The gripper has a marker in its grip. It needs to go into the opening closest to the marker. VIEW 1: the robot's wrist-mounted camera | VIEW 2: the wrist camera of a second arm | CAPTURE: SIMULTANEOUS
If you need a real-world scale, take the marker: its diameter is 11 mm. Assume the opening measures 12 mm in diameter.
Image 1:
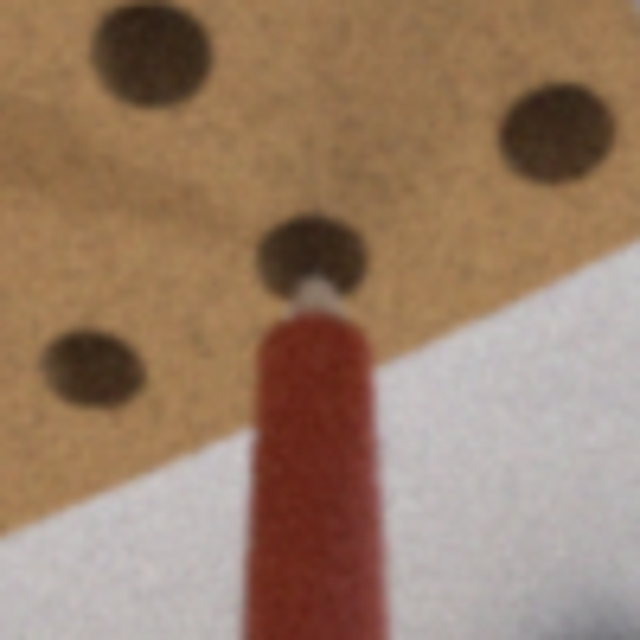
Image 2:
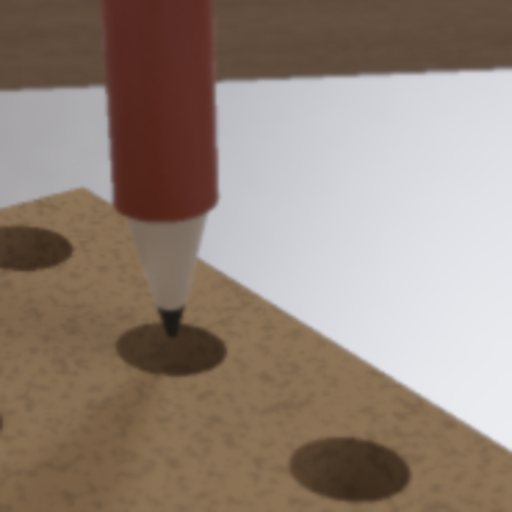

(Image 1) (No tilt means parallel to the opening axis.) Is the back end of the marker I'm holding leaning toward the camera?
Yes.
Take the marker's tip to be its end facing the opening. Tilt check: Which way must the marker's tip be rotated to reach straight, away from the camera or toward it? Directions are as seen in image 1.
The tip must be rotated 5.4° toward the camera.
